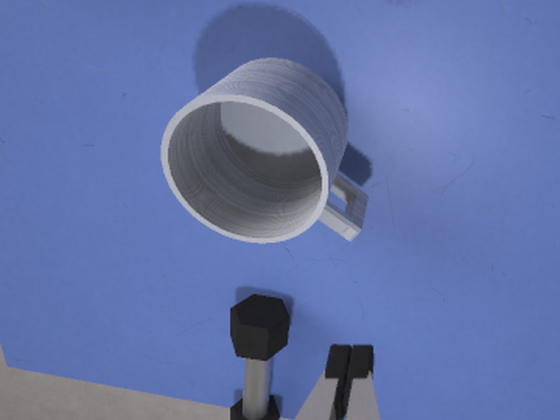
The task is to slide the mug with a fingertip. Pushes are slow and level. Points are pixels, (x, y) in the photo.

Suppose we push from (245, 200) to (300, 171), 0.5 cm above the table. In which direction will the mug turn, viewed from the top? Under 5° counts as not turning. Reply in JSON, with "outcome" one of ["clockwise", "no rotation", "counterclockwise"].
{"outcome": "counterclockwise"}

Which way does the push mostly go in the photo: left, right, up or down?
right
